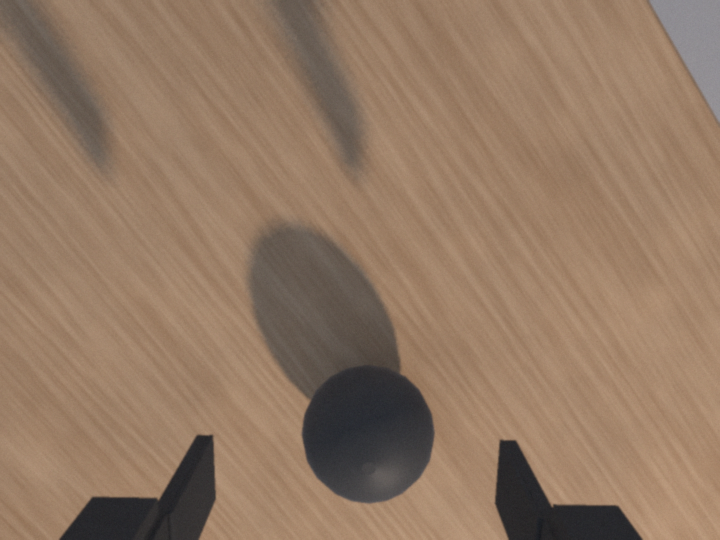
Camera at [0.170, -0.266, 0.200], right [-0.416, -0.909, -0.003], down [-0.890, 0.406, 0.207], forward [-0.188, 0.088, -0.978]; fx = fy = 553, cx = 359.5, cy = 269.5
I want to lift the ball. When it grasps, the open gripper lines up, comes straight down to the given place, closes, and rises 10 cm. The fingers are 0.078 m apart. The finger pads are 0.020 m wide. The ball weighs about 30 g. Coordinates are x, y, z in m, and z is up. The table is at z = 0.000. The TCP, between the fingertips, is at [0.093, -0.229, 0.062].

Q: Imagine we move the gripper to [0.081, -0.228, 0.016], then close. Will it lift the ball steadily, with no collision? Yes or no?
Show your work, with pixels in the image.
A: Open fingertips: [261, 423] and [477, 427]
Their height above the table: 0.016 m
Way in: clear.
The fingers overlap it by 0.030 m from their tips.
Width at the pads: 0.045 m
Once gripped, the pads press on it head-on.
Weight: about 30 g
Center of mass: [368, 431], 0.001 m horizontally from the middle of where it's gripped
The pads can hold that.
Answer: Yes

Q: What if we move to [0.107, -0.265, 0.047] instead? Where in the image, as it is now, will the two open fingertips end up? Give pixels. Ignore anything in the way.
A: [314, 352] and [580, 357]

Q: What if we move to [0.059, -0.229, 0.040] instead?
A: [282, 514] and [520, 518]

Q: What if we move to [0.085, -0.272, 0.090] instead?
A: [370, 491] and [718, 497]
